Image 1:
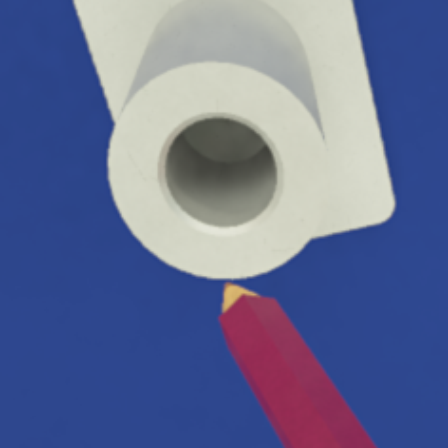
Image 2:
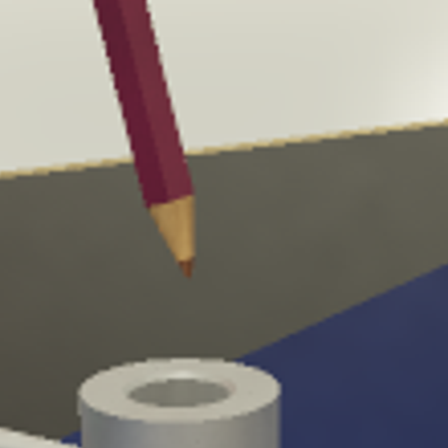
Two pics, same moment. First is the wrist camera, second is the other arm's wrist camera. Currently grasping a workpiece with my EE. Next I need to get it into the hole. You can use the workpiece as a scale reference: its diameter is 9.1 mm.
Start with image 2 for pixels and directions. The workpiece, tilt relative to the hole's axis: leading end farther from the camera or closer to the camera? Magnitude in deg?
6° closer

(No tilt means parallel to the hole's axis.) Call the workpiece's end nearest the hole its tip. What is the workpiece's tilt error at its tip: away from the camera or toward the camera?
The tip is off by 6° toward the camera.

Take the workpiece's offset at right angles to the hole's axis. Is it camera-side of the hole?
No.

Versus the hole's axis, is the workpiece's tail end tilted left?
Yes

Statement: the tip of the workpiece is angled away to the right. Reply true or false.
true
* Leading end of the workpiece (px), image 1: (228, 285)
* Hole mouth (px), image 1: (221, 175)
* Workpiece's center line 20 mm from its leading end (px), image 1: (266, 347)
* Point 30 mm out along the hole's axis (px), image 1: (216, 244)
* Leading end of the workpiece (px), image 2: (189, 277)
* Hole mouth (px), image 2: (179, 389)
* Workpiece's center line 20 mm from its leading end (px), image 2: (157, 151)
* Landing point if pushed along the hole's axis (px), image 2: (190, 367)
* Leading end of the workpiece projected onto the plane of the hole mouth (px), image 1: (229, 249)
